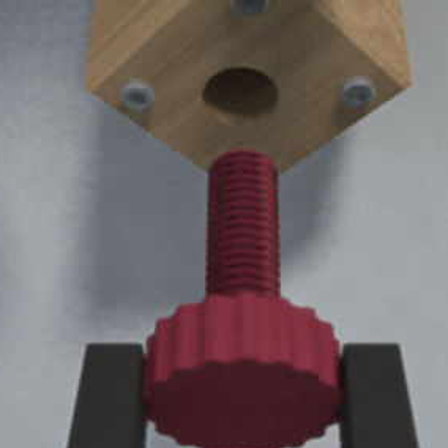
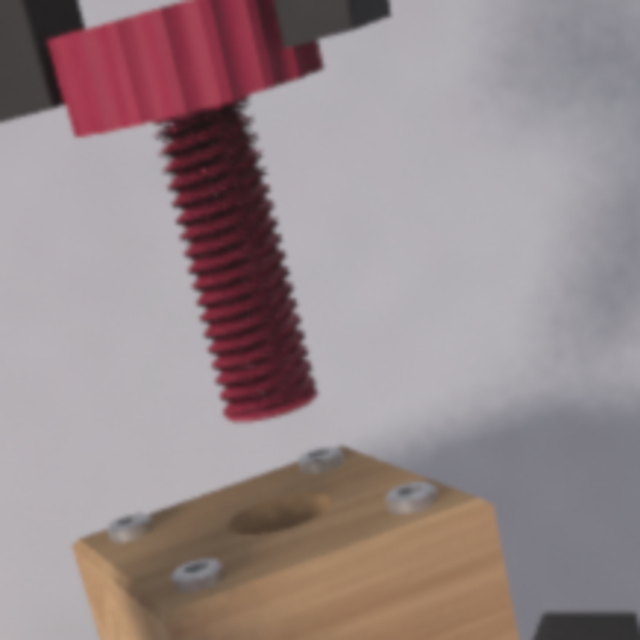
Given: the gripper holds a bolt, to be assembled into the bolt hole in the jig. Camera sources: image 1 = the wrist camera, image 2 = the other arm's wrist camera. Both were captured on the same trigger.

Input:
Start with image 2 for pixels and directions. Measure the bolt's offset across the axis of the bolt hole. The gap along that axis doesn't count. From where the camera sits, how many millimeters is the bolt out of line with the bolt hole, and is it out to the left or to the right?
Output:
1.8 mm, to the right
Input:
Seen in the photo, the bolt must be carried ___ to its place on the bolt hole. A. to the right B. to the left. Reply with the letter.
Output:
B
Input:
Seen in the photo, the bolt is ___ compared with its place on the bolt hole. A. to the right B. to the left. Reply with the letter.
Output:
A
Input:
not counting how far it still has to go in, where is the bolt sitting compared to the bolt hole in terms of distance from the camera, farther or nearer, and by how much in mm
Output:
farther, 4.4 mm
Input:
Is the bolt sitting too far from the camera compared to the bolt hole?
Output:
Yes
